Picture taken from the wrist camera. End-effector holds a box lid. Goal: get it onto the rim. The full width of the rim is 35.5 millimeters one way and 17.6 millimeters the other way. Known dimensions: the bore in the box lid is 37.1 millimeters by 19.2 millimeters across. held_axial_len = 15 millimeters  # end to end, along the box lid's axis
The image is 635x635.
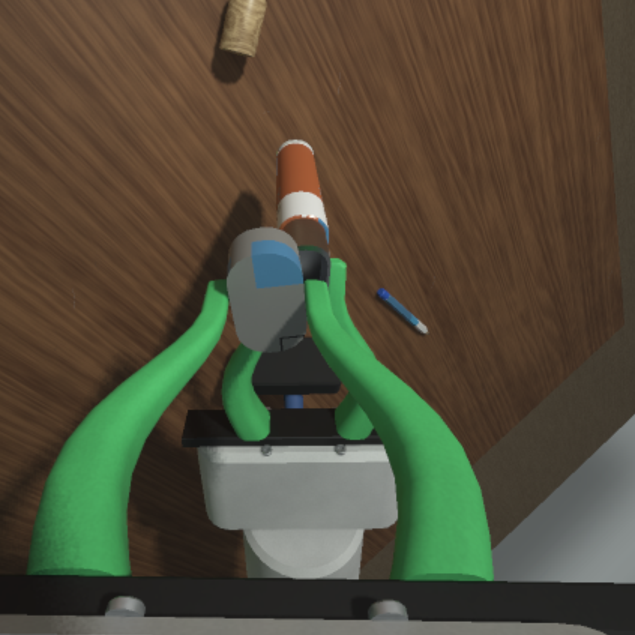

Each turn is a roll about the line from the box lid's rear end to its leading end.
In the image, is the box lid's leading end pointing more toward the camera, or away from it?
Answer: away

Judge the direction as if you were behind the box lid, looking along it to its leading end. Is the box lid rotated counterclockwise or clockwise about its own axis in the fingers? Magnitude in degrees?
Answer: counterclockwise, 6°

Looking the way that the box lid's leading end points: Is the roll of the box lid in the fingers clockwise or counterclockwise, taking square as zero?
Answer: counterclockwise

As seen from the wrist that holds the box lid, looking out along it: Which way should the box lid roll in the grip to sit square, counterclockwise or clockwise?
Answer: clockwise

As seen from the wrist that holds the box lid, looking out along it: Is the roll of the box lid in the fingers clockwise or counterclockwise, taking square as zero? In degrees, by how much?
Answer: counterclockwise, 6°
